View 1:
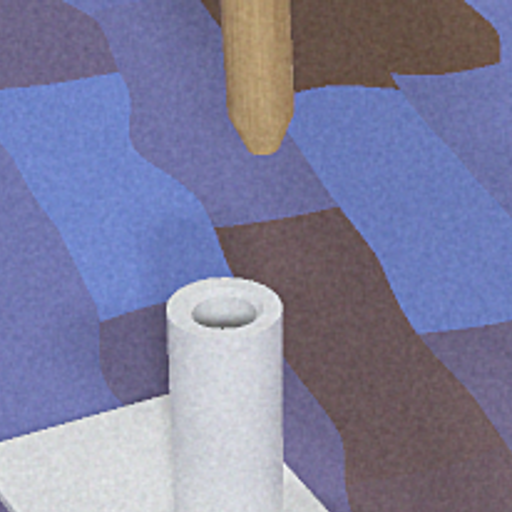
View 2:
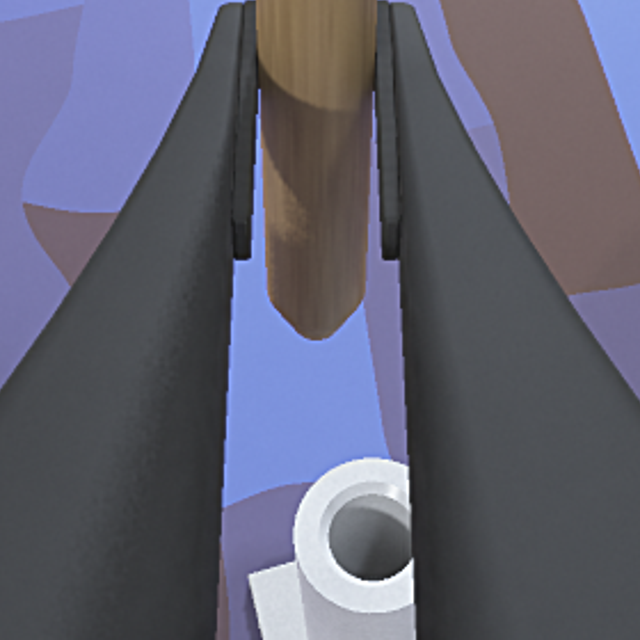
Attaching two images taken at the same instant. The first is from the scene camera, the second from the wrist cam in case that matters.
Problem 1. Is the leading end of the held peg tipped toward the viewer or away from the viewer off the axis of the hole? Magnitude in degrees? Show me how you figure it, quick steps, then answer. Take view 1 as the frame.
If it were straight, the held peg would be seen about 62° from end-on
It's seen about 59° from end-on
Its rear end leans 62 - 59 = 3° toward the viewer, so its leading end points away from the viewer
Final answer: away, 3°

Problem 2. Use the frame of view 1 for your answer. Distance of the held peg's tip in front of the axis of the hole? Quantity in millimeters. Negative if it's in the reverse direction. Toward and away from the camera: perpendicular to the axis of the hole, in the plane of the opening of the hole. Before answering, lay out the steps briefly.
View 1: leading end at (263, 146), hole at (224, 307)
View 2: leading end at (316, 320), hole at (372, 532)
Let g be the gap along the axis, d the offset away from view 1's camera, and s the offset to the right in view 1
s ≈ 7.9 mm
In view 1 it looks 29.6 mm out along the axis: 0.85 g + 0.53 d = 29.6
In view 2 it looks 25.8 mm out along the axis: 0.42 g - 0.88 d + 0.2 s = 25.8
Solving: g = 40.1 mm, d = -8.4 mm
Final answer: +8.4

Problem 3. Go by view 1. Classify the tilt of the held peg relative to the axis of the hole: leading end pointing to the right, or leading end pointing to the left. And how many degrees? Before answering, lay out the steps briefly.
Leading end at (263, 146)
20 mm back along its center line: (257, 50)
If it were straight, that would be at (262, 47)
The difference has a component of 4.8 px to the left
At about 5.49 px/mm, that's 4.8 / 5.49 = 0.9 mm
Its rear end leans asin(0.9 / 20) = 3° that way, so its leading end points to the right
Final answer: right, 3°
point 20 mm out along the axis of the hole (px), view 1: (222, 218)
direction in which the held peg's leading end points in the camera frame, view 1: [0.03, 0.75, 0.67]
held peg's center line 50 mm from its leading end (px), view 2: (316, 40)
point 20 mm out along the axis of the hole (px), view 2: (369, 464)
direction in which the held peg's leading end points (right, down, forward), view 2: [0.00, 0.75, 0.66]
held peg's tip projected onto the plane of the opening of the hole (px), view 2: (329, 470)
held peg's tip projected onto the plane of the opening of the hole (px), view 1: (264, 329)
